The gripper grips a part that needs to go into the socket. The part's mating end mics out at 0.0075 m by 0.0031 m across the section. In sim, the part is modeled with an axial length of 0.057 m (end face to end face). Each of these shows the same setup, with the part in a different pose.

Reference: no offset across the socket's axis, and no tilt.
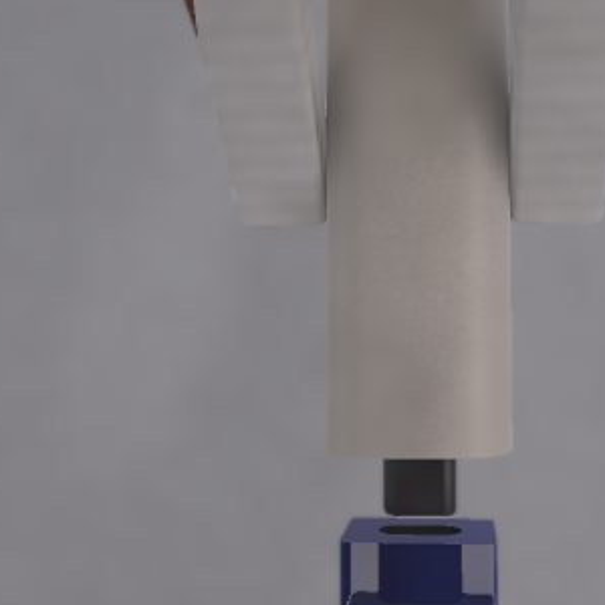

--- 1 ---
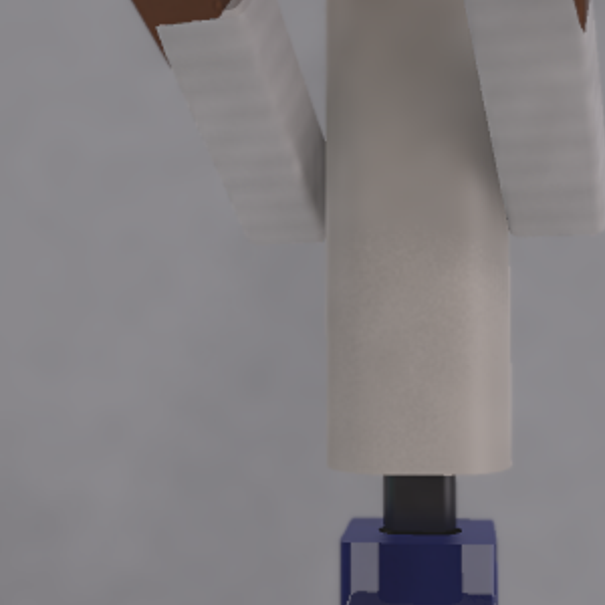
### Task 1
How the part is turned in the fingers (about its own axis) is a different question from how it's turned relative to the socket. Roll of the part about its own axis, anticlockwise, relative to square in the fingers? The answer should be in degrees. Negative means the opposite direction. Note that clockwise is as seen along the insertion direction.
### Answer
14
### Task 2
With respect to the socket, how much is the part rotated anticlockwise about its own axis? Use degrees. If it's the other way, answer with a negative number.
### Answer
0
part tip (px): (419, 528)
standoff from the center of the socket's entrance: 0.2 mm
